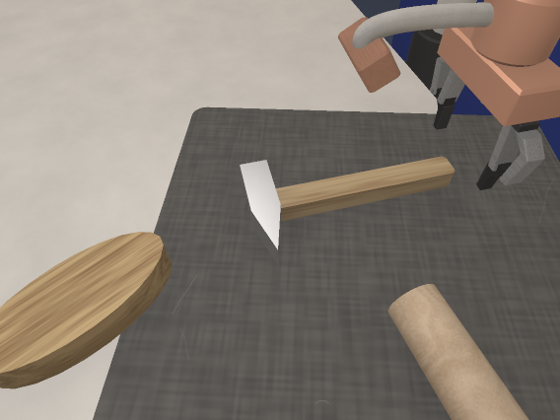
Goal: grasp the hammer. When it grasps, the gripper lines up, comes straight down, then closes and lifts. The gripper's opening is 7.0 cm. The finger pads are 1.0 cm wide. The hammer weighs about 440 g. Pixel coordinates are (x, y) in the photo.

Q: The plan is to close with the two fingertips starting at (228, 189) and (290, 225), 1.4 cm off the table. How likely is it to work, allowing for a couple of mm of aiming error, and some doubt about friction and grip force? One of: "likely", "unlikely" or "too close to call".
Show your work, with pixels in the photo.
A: Way in: clear.
The fingers overlap it by 1.1 cm from their tips.
Width at the pads: 4.4 cm
Once gripped, the pads press on it about 10° from head-on.
Weight: about 440 g
Center of mass: (273, 201), 1.4 cm horizontally from the middle of where it's gripped
The pads can hold that.
Answer: likely
